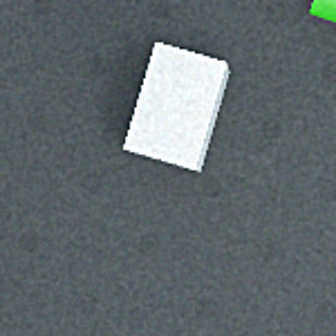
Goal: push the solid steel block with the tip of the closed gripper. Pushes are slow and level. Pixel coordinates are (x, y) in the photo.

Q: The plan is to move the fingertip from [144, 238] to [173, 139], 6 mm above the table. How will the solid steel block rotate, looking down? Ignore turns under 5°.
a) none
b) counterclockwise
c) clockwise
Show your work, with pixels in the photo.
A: In the photo, it goes mostly up.
The center of mass is at [178, 108].
The push's line passes through the center of mass.
Pushing up, through the center of mass, slides it with almost no turn.
Answer: a
